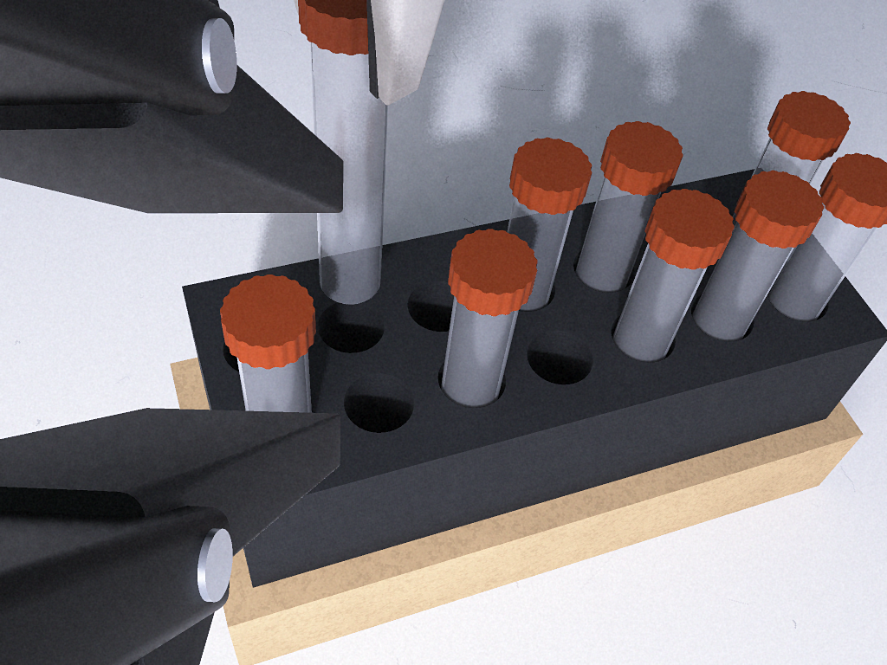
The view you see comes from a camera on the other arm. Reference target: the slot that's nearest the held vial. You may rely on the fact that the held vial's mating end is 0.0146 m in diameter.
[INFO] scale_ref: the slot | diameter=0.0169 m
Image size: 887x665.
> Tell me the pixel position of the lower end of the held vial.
(350, 283)
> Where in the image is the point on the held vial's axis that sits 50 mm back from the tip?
(350, 120)
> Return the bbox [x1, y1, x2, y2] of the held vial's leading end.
[323, 262, 377, 304]
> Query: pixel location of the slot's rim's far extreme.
(351, 300)
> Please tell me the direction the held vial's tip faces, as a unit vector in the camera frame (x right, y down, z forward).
[-0.08, 0.60, 0.80]
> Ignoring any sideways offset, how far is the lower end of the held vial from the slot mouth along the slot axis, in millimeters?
16.0 mm
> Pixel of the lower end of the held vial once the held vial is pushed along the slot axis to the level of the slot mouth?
(350, 323)
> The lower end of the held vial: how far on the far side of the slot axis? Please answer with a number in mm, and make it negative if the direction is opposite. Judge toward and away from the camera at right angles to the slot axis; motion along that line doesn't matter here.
0.8
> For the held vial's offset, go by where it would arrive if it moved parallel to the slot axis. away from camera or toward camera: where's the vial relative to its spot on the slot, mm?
away from camera, 0.8 mm
